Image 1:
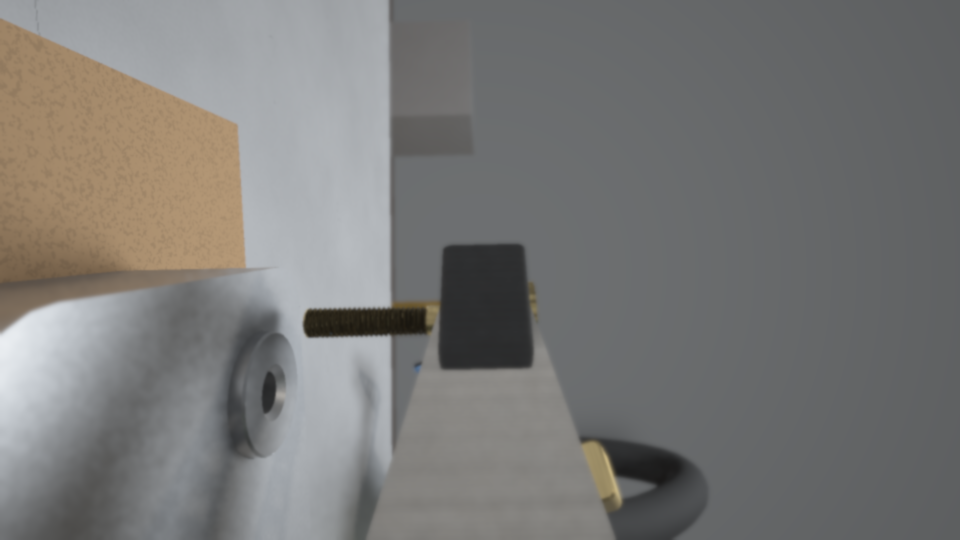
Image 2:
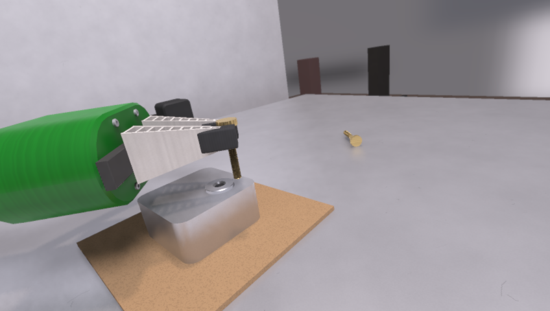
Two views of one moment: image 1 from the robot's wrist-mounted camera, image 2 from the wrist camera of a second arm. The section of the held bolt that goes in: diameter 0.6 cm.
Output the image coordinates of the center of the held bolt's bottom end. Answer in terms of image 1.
(307, 323)
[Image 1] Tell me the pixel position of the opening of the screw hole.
(274, 392)
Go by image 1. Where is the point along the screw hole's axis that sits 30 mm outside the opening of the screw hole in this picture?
(444, 389)
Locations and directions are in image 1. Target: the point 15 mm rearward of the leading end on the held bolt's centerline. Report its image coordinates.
(384, 321)
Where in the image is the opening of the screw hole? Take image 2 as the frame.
(219, 184)
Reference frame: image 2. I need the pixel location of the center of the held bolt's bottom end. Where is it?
(237, 177)
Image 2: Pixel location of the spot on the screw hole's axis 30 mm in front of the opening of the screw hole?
(210, 146)
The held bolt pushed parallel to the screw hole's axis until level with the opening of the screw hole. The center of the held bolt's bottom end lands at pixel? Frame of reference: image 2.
(238, 181)
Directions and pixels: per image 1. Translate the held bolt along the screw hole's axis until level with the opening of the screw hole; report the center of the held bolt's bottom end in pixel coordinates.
(293, 323)
